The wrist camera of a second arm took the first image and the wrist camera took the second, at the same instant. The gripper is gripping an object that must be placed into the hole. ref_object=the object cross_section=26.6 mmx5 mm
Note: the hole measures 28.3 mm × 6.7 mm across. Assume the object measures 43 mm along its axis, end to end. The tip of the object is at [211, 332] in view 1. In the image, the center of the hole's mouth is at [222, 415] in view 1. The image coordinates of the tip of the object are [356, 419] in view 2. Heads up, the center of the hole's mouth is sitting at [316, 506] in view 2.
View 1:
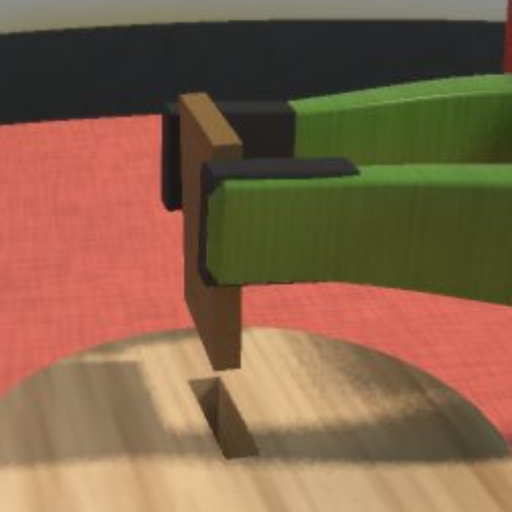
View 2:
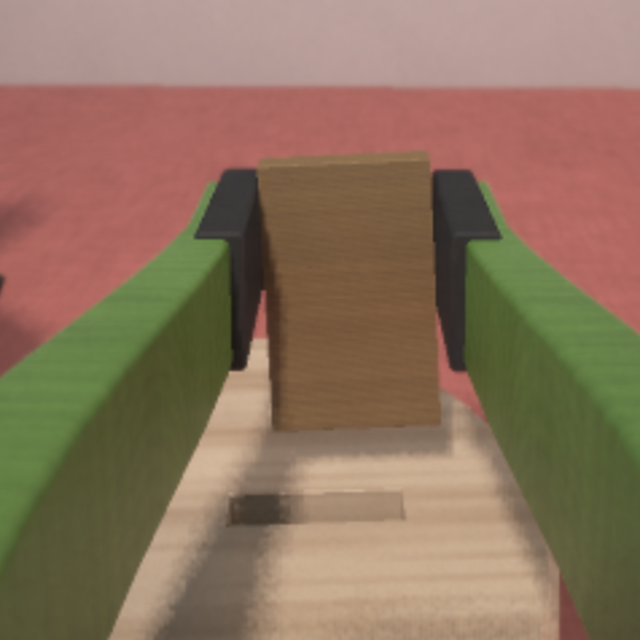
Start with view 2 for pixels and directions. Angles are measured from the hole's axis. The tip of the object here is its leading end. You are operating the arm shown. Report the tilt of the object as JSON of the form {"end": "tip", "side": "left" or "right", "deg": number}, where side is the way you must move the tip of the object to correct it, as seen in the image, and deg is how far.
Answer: {"end": "tip", "side": "left", "deg": 3}
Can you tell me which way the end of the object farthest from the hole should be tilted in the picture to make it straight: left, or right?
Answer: Right
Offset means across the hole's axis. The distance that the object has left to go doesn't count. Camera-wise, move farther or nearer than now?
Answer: Nearer
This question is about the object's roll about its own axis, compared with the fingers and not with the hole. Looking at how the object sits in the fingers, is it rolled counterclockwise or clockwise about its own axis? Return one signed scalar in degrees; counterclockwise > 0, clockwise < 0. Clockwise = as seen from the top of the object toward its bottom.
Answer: 0
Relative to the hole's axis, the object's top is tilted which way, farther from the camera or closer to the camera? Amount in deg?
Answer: Farther, 1°
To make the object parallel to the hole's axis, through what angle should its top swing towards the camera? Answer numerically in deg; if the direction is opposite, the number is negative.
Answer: 1
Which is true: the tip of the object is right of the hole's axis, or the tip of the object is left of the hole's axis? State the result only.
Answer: Right
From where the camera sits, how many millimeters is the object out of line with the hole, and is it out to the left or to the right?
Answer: 6.6 mm, to the right
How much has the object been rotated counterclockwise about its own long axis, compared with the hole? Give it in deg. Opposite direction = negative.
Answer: -3
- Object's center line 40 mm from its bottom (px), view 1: [209, 133]
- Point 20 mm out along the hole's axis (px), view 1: [224, 322]
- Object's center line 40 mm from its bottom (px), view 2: [344, 176]
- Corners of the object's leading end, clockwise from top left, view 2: [275, 413], [437, 407], [441, 426], [272, 432]
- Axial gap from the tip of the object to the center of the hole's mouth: 14.3 mm
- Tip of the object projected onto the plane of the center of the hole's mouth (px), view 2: [356, 502]
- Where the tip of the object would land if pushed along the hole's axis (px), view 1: [210, 397]
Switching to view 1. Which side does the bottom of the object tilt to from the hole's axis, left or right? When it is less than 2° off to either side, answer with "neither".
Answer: neither
